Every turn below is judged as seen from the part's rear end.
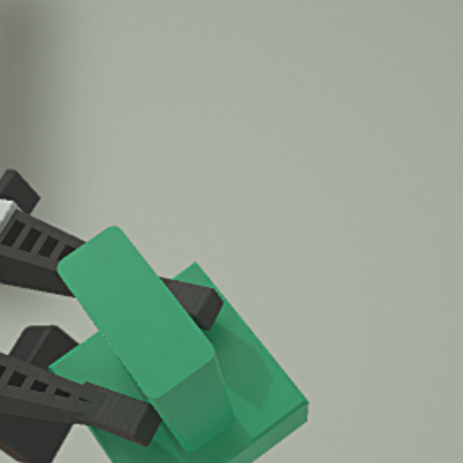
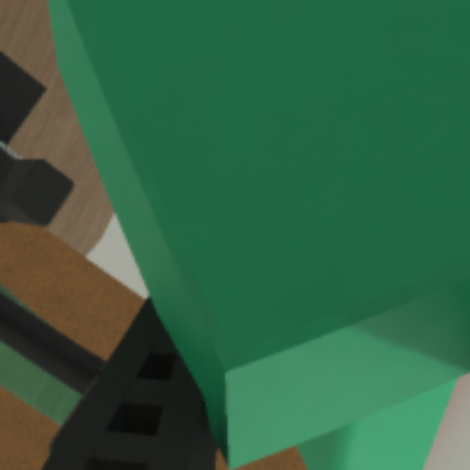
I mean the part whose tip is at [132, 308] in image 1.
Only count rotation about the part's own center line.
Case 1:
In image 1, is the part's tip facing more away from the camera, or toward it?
toward
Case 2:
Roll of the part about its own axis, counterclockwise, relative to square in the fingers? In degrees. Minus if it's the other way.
27.9
